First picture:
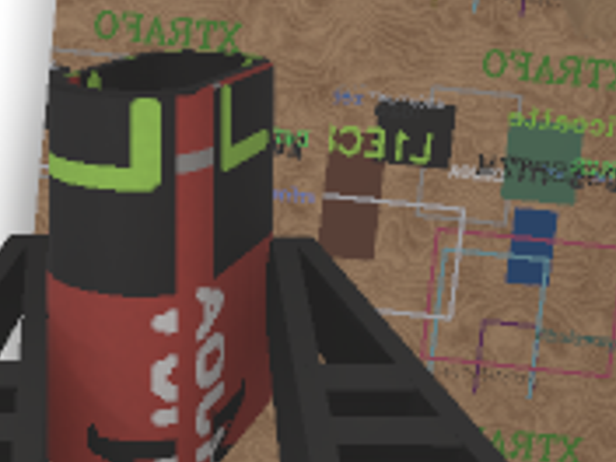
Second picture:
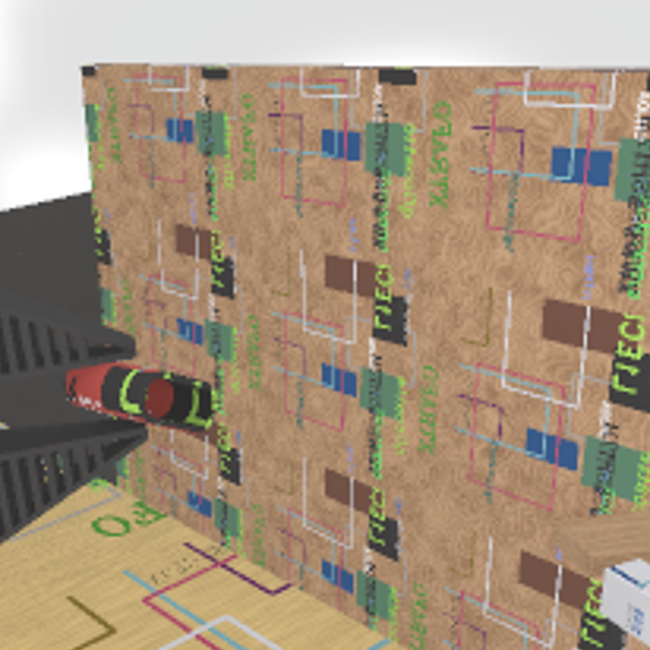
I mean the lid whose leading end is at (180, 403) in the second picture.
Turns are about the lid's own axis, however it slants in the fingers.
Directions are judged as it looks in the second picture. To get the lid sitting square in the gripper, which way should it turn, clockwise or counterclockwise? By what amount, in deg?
Counterclockwise, 27.2°
